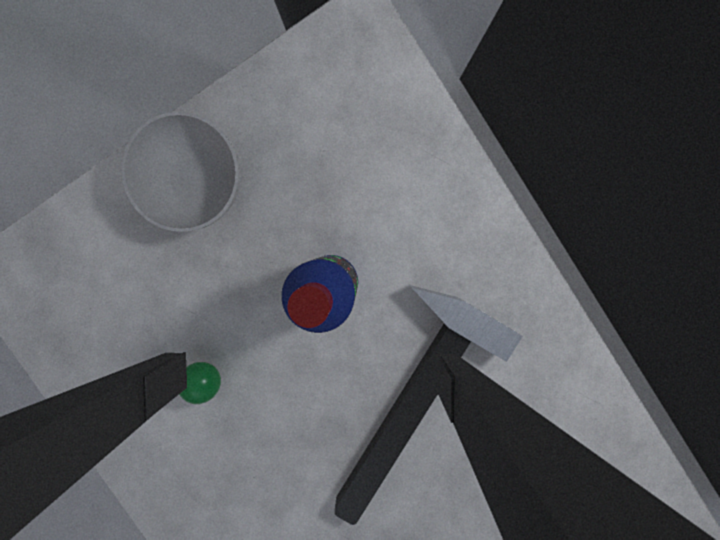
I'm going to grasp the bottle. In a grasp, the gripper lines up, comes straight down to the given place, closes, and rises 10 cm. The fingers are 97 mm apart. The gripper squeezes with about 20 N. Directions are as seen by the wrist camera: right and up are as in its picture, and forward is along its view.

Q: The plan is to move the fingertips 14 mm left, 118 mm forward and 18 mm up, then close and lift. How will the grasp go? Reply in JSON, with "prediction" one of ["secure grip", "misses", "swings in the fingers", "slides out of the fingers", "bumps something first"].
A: {"prediction": "secure grip"}

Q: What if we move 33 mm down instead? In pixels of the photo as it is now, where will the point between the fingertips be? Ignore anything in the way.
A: [310, 456]

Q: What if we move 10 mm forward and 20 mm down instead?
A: [313, 412]

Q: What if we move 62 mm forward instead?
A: [324, 341]
